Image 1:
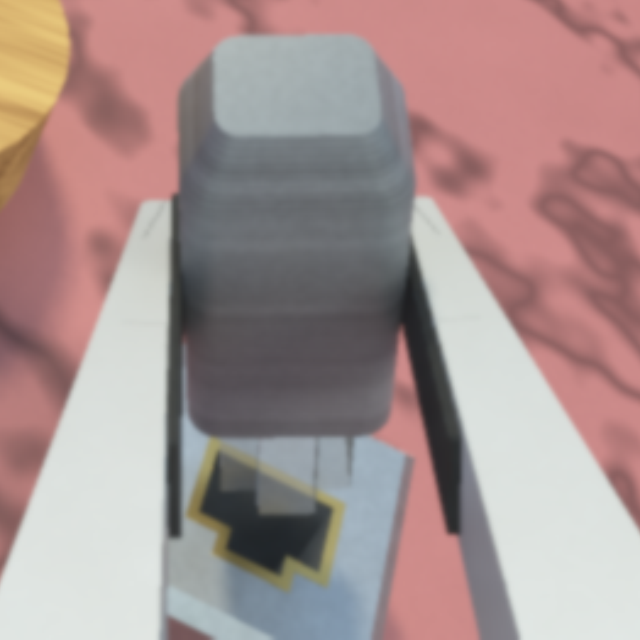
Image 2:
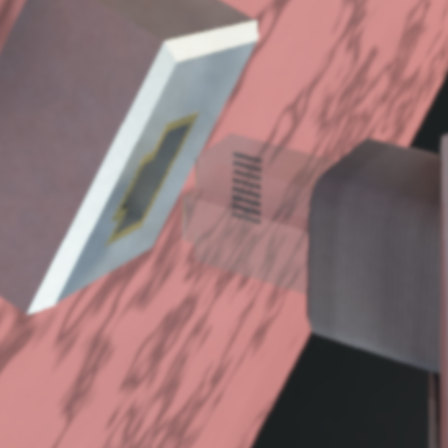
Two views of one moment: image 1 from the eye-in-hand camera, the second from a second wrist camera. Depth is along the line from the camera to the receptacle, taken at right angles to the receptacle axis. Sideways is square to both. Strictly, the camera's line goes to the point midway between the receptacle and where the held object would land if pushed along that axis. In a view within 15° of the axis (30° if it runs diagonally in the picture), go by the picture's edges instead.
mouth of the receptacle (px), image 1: (267, 510)
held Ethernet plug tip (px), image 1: (283, 456)
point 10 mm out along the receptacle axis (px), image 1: (307, 448)
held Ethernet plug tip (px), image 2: (211, 195)
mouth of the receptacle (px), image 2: (153, 176)
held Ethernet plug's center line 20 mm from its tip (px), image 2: (382, 244)
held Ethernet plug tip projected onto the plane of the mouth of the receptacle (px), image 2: (163, 165)
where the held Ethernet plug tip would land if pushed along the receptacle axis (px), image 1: (259, 493)
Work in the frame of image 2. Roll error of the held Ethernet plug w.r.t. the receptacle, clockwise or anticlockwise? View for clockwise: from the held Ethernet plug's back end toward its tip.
anticlockwise
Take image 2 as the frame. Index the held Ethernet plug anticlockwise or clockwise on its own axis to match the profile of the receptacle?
clockwise
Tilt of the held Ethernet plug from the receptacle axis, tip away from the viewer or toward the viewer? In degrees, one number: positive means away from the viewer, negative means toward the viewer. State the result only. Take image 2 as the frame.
+18
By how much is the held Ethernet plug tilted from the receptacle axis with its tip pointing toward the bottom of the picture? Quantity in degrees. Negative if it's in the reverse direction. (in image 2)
+13
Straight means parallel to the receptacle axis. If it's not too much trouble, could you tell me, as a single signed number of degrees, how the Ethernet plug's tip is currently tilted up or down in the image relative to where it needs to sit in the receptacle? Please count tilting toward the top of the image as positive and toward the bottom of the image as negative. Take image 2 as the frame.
-13°
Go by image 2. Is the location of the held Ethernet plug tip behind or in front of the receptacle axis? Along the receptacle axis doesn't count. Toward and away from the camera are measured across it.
behind
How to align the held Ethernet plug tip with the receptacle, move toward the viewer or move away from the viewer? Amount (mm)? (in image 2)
toward, 0.8 mm
